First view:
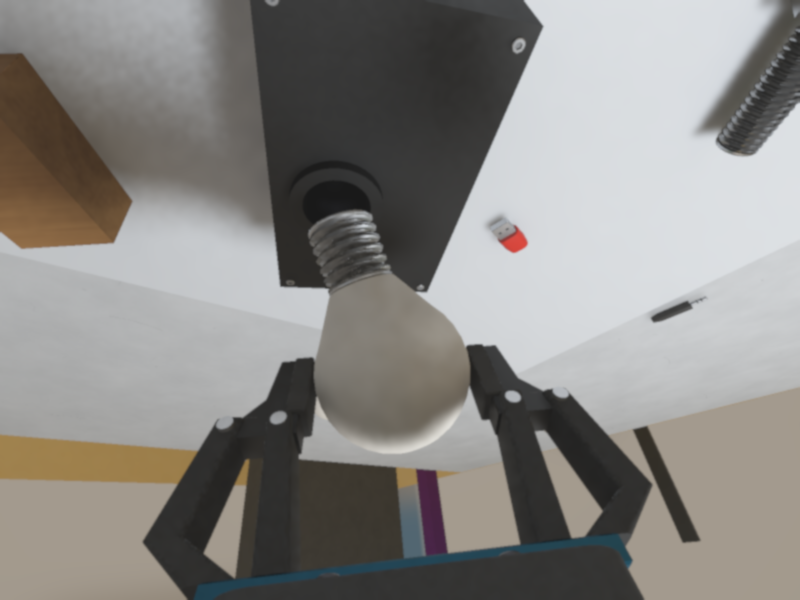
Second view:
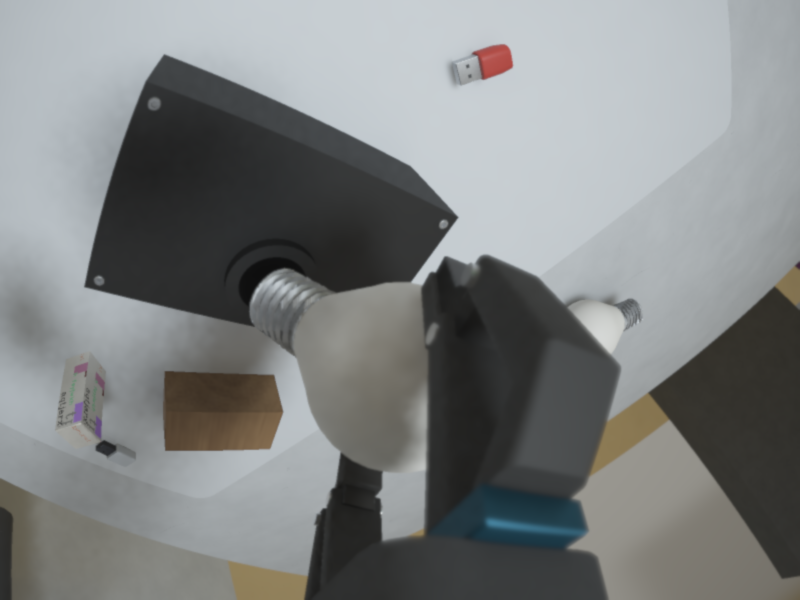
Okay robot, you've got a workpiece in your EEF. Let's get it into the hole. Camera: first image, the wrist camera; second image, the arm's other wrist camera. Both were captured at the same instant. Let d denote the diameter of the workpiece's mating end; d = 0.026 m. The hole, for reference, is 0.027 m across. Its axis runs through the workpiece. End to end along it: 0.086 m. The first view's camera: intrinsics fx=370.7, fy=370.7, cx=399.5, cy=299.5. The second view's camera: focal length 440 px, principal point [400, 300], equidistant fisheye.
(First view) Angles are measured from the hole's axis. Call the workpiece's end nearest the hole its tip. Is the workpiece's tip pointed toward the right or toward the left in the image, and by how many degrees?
Toward the left, 18°

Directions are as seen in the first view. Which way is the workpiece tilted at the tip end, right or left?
Left

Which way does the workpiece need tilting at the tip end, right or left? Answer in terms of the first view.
Right

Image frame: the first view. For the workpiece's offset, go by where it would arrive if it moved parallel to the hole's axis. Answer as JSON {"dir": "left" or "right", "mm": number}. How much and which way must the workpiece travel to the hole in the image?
{"dir": "left", "mm": 0.9}

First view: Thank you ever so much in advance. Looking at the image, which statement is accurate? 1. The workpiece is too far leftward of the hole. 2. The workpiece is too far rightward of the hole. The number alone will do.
2

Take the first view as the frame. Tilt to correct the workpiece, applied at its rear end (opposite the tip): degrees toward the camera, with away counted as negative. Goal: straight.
24°
